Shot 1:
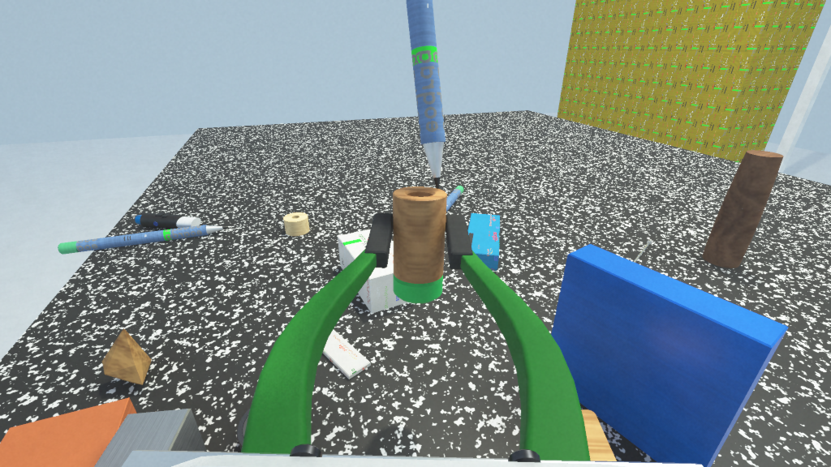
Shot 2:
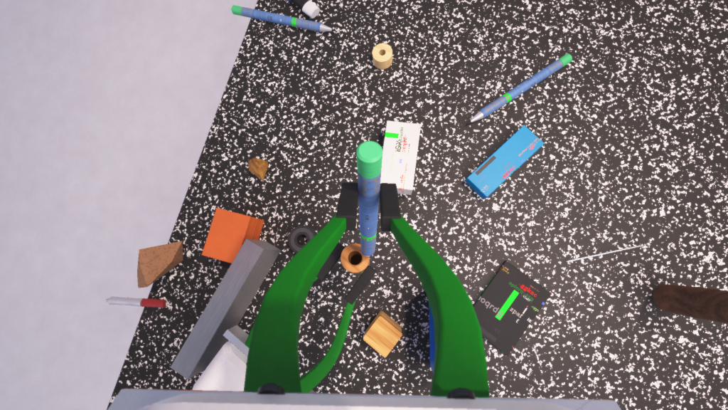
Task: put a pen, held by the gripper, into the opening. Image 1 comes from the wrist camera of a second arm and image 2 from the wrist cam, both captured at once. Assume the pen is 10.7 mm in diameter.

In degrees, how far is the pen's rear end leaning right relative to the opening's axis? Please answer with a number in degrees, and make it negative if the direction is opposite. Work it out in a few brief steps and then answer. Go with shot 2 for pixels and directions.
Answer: Leading end at (367, 257)
50 mm back along its center line: (368, 234)
If it were straight, that would be at (367, 251)
The difference has a component of 1.1 px right
At about 1.54 px/mm, that's 1.1 / 1.54 = 0.7 mm
Its rear end leans asin(0.7 / 50) = 1° that way, so its leading end points left
Answer: 1
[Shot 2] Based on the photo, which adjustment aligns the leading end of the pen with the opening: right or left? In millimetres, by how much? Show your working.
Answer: Leading end at (367, 257), opening at (354, 257)
Gap along the axis ≈ 0.3 mm
Pushed straight in, it lands at (367, 257)
Its miss has a component of 13.0 px right
Scale that way ≈ 1.26 px/mm
Offset = 13.0 / 1.26 = 10.3 mm
Answer: left, 10.3 mm
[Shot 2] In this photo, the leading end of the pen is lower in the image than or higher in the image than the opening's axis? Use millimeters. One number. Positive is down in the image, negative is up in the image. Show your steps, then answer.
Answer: Leading end at (367, 257), opening at (354, 257)
Gap along the axis ≈ 0.3 mm
Pushed straight in, it lands at (367, 257)
Its miss has a component of 0.8 px up in the image
Scale that way ≈ 1.28 px/mm
Offset = 0.8 / 1.28 = 0.6 mm
Answer: -0.6
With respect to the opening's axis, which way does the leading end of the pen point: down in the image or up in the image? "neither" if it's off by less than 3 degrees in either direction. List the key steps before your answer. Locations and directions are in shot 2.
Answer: Leading end at (367, 257)
50 mm back along its center line: (368, 234)
If it were straight, that would be at (367, 251)
The difference has a component of 17.9 px up in the image
At about 1.54 px/mm, that's 17.9 / 1.54 = 11.6 mm
Its rear end leans asin(11.6 / 50) = 13° that way, so its leading end points down in the image
Answer: down
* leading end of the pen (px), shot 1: (437, 188)
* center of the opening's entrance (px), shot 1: (419, 192)
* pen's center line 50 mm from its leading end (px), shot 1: (426, 69)
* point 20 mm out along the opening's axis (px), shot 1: (421, 144)
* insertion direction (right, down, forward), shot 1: [-0.02, 0.93, 0.35]
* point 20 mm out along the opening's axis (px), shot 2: (353, 256)
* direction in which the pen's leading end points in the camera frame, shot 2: [0.01, 0.44, 0.90]
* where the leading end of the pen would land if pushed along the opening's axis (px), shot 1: (437, 189)
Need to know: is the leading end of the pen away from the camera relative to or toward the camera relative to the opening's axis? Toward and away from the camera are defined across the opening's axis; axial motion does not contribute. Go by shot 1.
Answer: away
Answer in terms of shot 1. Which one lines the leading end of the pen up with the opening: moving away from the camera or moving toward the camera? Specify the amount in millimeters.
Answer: toward, 6.9 mm
